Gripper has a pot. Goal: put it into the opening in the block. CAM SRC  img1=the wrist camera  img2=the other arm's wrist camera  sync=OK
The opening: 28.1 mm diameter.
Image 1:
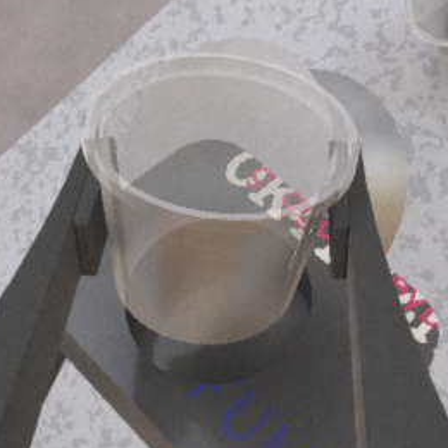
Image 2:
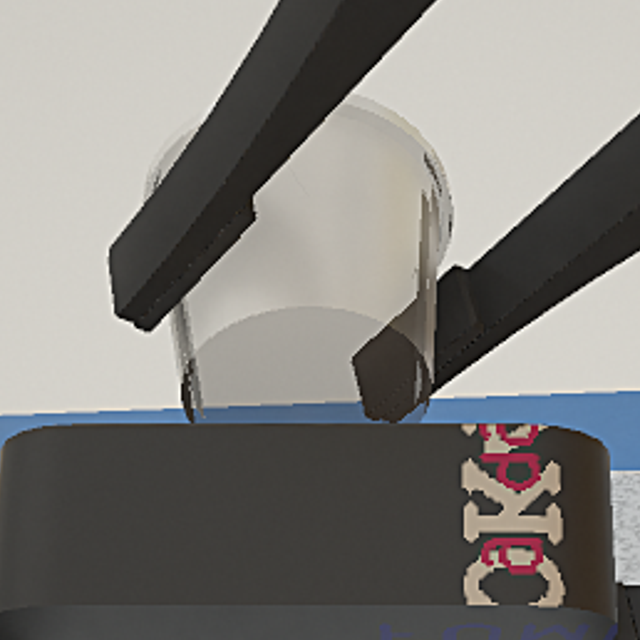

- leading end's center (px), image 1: (206, 274)
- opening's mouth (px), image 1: (218, 295)
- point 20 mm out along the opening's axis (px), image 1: (211, 221)
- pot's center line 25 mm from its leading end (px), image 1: (223, 131)
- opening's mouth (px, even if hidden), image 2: (297, 503)
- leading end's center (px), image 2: (307, 396)
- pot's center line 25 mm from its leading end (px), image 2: (298, 221)
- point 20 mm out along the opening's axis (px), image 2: (302, 322)
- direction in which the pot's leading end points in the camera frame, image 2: [0.08, 0.84, -0.54]
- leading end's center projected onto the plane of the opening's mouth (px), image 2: (305, 494)
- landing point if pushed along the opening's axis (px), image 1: (210, 310)
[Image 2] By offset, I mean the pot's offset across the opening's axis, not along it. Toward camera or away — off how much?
2.6 mm toward the camera.
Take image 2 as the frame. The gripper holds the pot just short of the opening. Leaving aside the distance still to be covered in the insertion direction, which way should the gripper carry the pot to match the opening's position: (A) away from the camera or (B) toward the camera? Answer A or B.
A
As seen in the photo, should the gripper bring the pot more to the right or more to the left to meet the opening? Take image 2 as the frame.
It should bring it more to the left.
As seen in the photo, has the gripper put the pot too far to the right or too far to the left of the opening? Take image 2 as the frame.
It has put it too far to the right.
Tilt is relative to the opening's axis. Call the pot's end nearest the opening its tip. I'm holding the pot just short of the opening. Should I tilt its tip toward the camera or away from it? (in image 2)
Away from the camera.
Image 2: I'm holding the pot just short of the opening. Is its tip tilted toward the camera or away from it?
Toward the camera.
